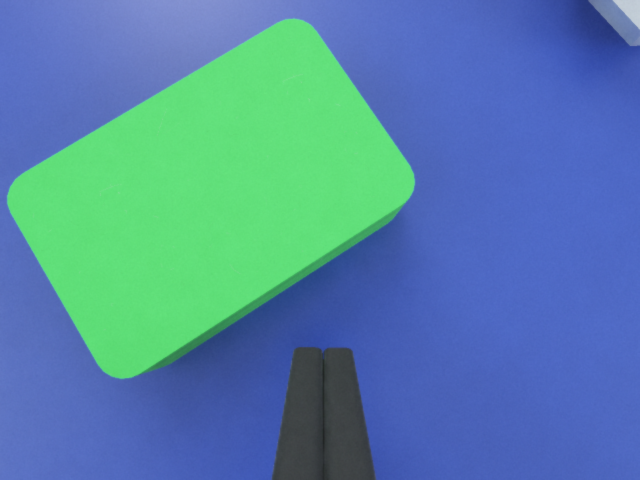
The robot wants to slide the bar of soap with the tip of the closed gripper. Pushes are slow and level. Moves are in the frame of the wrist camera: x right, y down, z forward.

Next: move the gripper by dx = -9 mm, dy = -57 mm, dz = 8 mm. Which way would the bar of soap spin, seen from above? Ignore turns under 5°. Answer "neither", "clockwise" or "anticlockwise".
anticlockwise

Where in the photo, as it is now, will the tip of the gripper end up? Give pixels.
(286, 140)

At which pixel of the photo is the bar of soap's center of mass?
(221, 200)

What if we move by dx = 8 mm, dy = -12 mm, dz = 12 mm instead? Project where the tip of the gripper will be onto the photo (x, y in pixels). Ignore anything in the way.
(351, 311)

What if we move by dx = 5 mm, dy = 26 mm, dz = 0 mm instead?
(341, 472)
